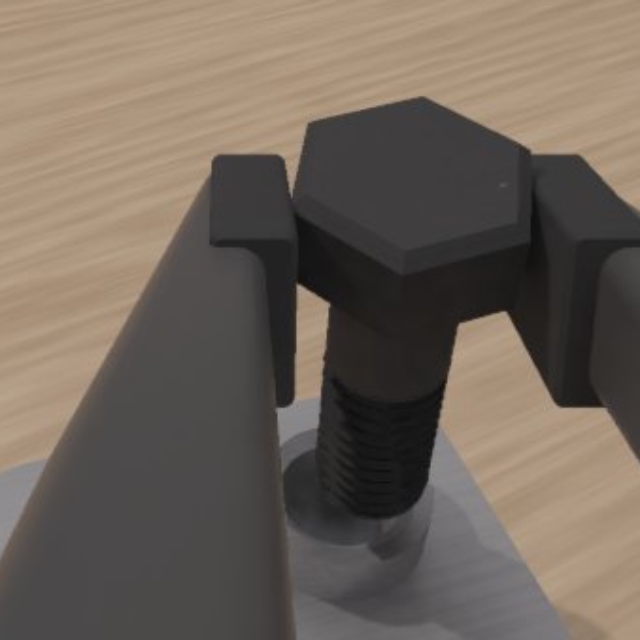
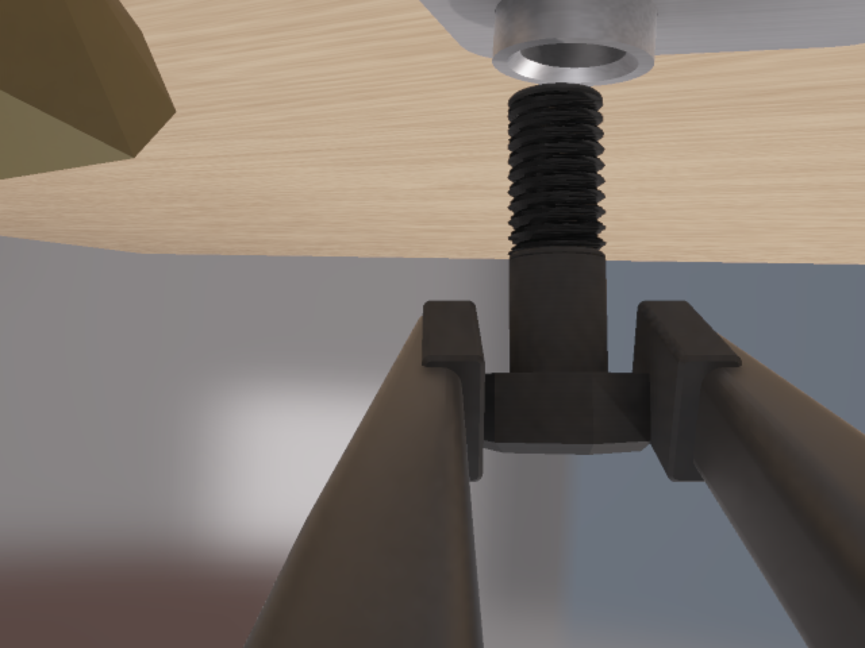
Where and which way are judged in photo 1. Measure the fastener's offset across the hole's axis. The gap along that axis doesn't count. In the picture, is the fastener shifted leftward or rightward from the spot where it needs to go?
It's shifted rightward.

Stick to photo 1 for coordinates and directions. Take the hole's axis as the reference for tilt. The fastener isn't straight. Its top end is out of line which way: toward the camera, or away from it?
toward

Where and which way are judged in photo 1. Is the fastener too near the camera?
Yes

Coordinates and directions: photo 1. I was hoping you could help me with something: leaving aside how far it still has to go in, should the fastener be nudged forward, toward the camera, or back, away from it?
back

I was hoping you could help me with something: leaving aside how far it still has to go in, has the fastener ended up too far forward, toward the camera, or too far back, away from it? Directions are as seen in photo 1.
forward

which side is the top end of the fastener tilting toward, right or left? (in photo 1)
left

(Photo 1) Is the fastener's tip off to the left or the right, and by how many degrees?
The right, 2°
